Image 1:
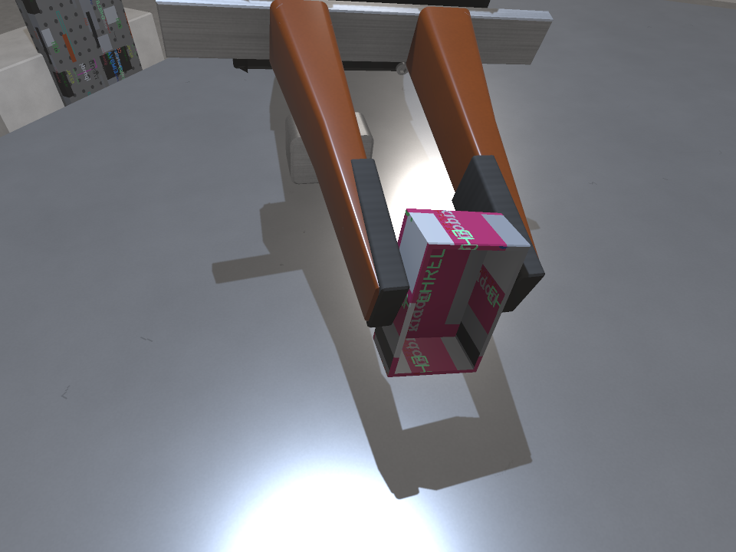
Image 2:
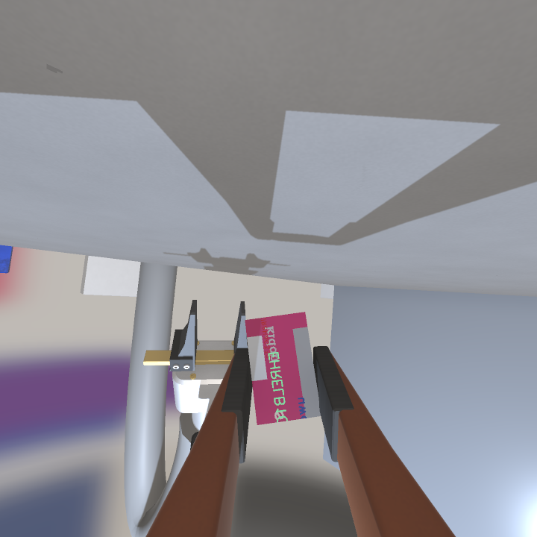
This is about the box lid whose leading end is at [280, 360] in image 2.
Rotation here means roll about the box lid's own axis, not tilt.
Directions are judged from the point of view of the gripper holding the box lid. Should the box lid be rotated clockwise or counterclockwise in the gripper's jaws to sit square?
clockwise
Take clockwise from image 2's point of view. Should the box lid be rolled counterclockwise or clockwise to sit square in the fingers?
clockwise
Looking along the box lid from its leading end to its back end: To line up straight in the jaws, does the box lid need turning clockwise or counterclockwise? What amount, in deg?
counterclockwise, 6°
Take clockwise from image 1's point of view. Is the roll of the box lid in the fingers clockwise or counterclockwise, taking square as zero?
clockwise
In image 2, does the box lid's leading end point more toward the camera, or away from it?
away
